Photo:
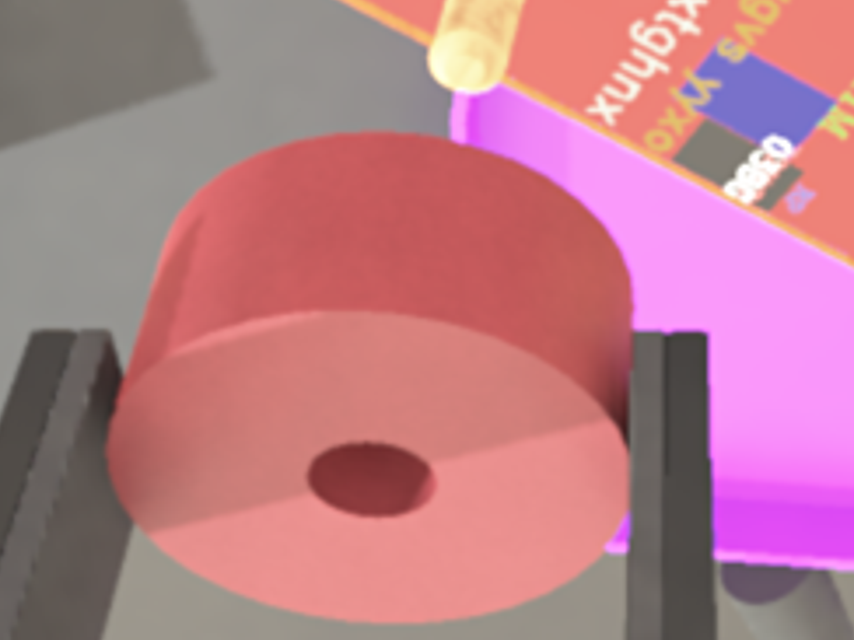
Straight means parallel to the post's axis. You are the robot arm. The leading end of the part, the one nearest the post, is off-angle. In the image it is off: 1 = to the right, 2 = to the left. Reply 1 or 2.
2

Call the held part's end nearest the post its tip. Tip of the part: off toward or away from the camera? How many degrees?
Toward, 5.0°

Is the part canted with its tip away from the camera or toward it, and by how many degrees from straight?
Tip toward the camera, 5.0°

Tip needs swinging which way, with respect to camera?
Away from the camera.

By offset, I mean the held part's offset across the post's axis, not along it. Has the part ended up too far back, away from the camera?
Yes

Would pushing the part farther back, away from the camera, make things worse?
Yes
